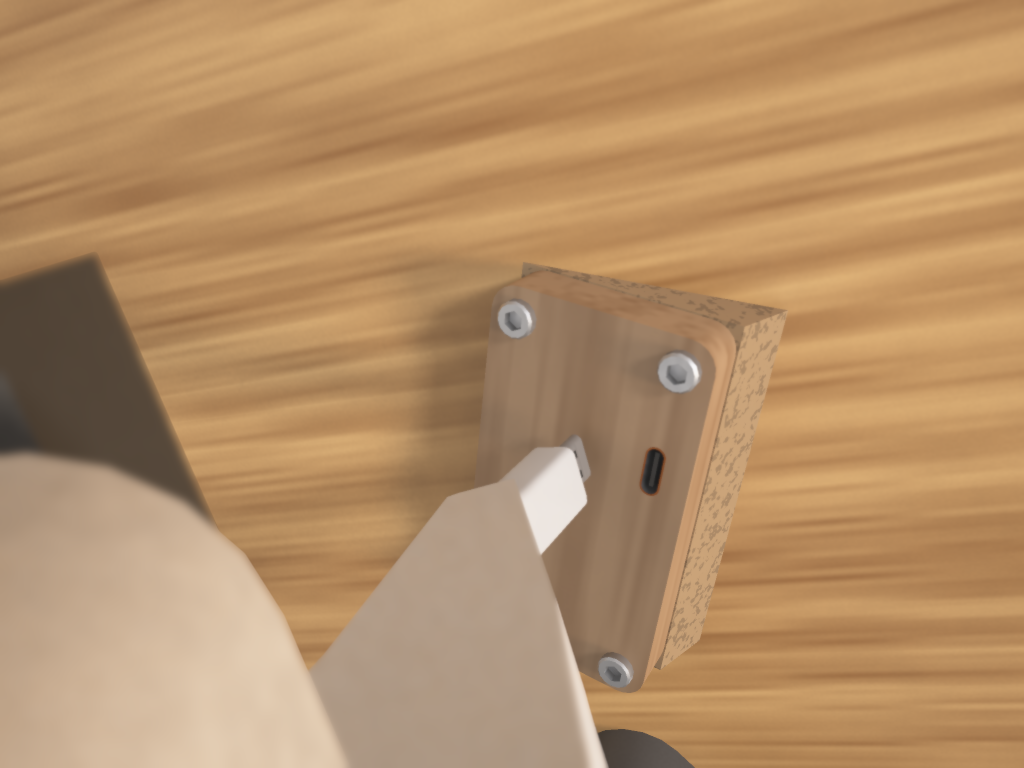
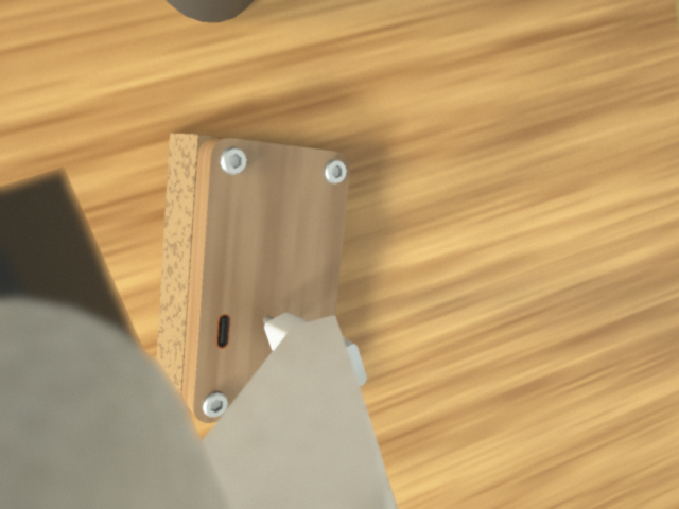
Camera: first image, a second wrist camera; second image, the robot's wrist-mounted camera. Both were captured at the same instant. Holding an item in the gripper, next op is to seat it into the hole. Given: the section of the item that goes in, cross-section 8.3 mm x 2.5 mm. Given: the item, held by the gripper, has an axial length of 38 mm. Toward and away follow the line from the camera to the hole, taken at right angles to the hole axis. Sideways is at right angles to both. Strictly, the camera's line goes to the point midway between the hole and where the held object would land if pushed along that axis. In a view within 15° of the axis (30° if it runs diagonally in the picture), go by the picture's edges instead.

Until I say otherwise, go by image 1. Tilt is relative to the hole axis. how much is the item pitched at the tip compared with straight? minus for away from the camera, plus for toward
+3°
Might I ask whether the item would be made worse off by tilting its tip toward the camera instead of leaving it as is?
Yes
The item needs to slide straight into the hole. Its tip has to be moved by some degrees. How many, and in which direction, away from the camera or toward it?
3 degrees, away from the camera.
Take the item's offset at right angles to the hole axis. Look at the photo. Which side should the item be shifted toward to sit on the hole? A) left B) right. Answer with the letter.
B
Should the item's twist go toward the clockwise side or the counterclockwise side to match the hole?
clockwise
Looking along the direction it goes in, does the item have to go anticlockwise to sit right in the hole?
No
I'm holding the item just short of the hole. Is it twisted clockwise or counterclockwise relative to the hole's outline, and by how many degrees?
Counterclockwise, 24 degrees.
